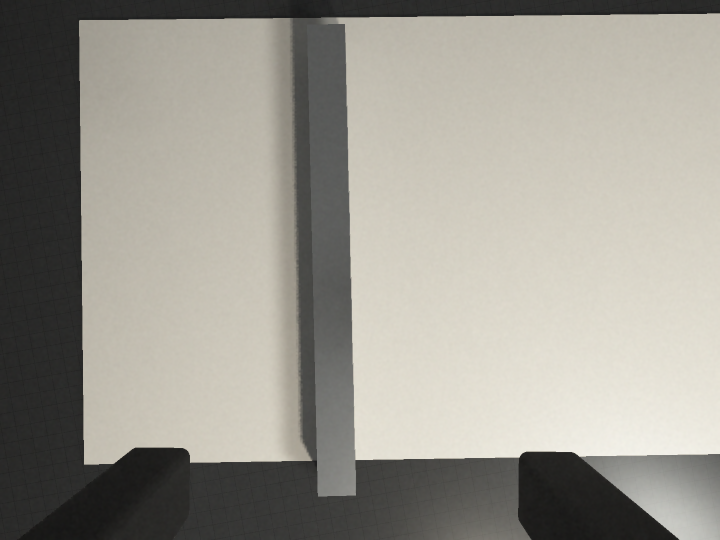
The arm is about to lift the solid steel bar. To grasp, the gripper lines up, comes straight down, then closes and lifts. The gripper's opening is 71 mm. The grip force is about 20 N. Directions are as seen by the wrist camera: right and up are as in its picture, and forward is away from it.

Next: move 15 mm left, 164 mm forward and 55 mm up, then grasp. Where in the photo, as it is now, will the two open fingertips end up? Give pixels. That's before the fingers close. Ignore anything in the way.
(270, 254) and (393, 256)

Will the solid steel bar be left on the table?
No

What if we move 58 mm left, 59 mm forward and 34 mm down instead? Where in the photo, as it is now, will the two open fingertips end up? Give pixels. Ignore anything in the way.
(86, 500) and (290, 502)

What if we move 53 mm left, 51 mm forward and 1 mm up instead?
(90, 406) and (304, 408)

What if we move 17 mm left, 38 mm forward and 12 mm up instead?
(184, 384) and (418, 387)

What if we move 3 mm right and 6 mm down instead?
(205, 507) and (527, 510)

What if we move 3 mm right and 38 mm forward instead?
(247, 423) and (481, 426)
